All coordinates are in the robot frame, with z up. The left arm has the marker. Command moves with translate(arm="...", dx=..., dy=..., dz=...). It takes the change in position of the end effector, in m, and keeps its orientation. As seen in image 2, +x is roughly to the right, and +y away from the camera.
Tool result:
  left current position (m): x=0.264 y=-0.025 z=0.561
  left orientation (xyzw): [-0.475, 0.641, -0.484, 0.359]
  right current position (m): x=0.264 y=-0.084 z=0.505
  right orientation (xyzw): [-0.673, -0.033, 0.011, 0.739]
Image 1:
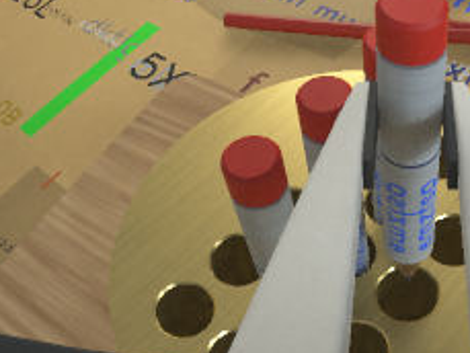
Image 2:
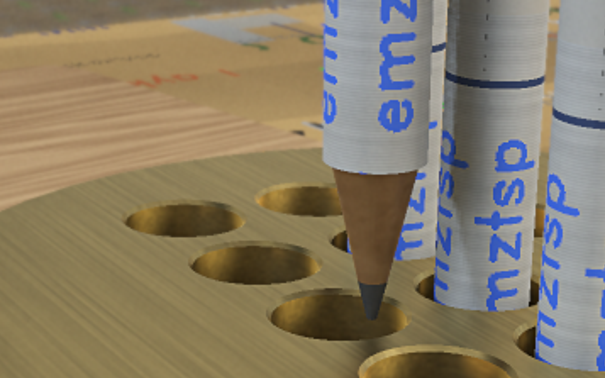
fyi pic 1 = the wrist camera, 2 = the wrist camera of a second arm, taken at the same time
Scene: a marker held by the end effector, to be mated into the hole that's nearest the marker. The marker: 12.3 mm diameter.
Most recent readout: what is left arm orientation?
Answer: [-0.475, 0.641, -0.484, 0.359]
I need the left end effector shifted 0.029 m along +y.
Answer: translate(arm="left", dx=0.000, dy=0.029, dz=0.000)
